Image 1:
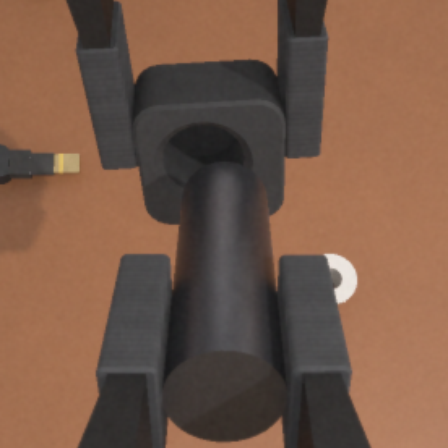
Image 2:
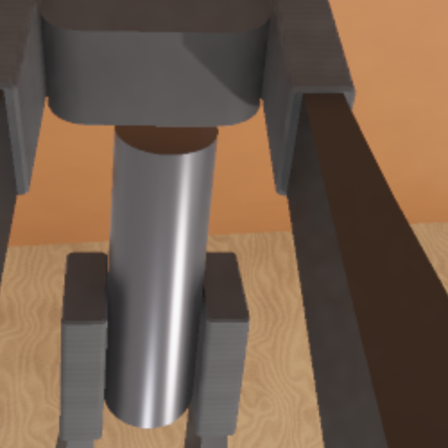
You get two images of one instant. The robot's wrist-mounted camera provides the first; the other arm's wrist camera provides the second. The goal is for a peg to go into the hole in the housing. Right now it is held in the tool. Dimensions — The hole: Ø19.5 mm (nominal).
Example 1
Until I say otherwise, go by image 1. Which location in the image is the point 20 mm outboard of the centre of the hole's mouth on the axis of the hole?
[206, 219]

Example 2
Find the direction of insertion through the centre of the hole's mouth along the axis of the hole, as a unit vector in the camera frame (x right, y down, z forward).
[-0.08, -0.74, 0.66]

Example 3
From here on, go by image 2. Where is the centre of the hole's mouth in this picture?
[143, 67]

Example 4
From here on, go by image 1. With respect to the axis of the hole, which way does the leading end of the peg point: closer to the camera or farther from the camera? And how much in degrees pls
farther, 11°

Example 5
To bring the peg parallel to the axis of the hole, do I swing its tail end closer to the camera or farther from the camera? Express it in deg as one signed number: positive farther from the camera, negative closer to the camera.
+11

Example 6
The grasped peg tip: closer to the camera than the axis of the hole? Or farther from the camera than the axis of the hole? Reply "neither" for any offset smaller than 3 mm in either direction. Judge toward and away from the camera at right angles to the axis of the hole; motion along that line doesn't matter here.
neither

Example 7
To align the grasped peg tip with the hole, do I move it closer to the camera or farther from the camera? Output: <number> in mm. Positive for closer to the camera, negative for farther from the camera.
0

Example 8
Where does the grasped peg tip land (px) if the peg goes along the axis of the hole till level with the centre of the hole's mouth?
[221, 164]

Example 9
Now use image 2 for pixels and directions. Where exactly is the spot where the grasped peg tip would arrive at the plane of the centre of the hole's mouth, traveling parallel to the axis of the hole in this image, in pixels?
[168, 67]

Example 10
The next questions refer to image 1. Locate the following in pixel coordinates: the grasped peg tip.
[224, 201]

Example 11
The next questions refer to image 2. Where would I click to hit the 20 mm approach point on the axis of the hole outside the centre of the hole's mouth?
[143, 152]

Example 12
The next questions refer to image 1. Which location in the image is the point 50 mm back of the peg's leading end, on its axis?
[224, 339]

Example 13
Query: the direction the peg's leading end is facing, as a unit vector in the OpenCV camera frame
[-0.04, -0.60, 0.80]

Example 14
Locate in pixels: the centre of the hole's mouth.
[203, 165]

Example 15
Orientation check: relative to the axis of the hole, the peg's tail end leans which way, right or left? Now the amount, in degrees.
left, 2°

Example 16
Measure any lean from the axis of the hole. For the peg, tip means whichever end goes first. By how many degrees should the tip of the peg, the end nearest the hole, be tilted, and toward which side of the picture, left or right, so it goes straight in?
2° to the left

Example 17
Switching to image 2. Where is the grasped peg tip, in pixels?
[166, 127]

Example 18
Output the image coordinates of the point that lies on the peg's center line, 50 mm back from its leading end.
[151, 337]

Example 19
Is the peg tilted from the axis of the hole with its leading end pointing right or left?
right

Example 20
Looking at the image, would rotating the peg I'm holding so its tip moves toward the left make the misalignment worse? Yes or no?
No
